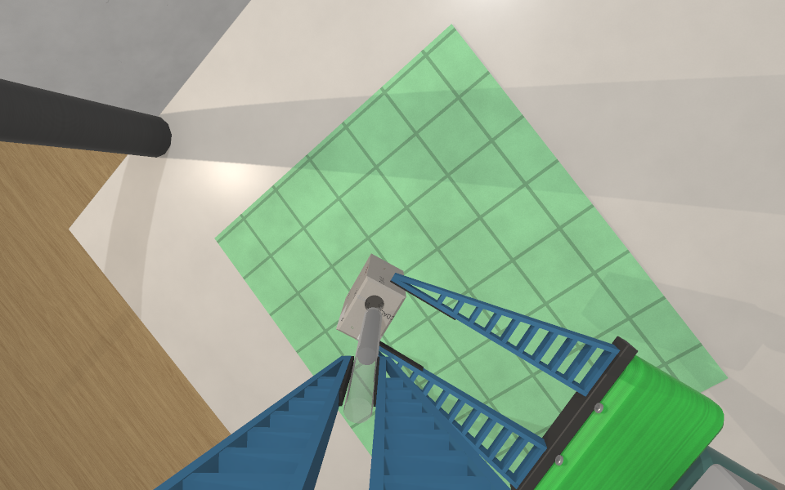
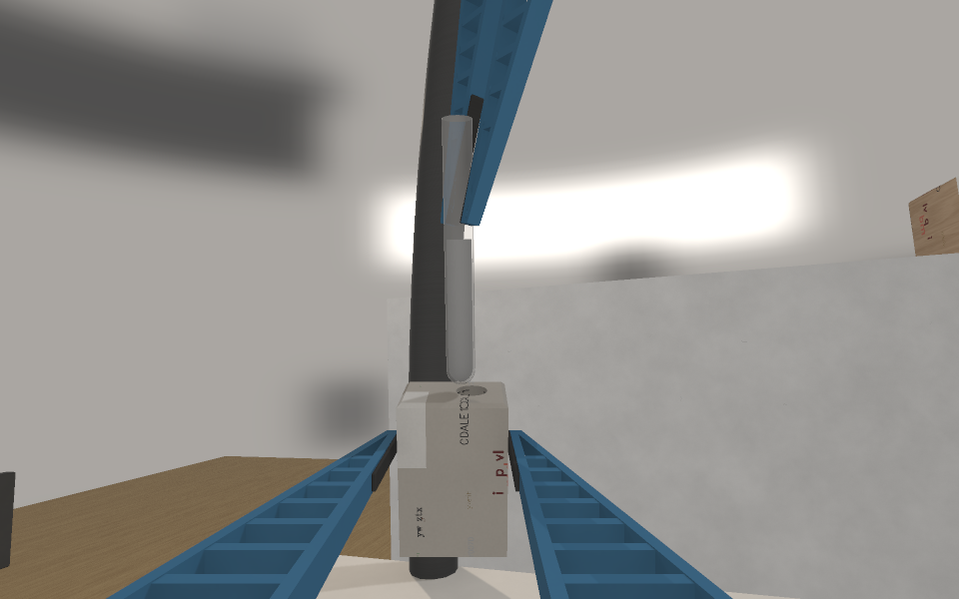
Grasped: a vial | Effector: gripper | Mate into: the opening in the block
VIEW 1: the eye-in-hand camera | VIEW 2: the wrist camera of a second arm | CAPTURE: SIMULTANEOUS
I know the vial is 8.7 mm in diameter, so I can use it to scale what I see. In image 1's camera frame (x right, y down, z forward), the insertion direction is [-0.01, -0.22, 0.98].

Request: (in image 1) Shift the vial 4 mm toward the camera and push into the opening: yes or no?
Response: Yes. It's already straight, so go ahead.
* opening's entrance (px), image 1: [374, 304]
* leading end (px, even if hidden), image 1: [373, 313]
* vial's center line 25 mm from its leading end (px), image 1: [370, 335]
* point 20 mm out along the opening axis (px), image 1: [372, 320]
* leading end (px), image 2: [461, 383]
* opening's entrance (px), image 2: [471, 390]
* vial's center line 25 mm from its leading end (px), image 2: [459, 302]
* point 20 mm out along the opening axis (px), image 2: [471, 327]
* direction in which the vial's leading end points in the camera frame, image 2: [0.01, 0.99, 0.13]
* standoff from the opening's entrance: 3 mm
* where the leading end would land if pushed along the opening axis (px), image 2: [461, 392]
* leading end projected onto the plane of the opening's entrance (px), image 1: [373, 311]
